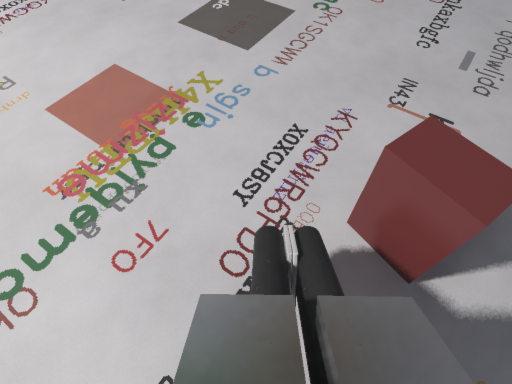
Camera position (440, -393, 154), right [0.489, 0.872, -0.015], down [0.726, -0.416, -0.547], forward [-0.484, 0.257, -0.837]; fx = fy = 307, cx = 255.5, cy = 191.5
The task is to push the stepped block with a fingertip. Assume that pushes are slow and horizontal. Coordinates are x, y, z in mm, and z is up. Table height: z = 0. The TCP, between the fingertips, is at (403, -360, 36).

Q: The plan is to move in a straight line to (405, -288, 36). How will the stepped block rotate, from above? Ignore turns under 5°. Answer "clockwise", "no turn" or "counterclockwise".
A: clockwise

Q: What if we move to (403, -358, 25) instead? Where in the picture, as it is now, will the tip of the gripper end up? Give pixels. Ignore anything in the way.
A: (289, 257)

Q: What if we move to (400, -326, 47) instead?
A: (355, 195)

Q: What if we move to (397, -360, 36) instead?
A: (279, 238)

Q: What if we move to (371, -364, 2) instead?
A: (244, 229)

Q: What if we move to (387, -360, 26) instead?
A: (267, 230)

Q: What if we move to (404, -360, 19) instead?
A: (285, 265)

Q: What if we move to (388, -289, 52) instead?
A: (404, 134)
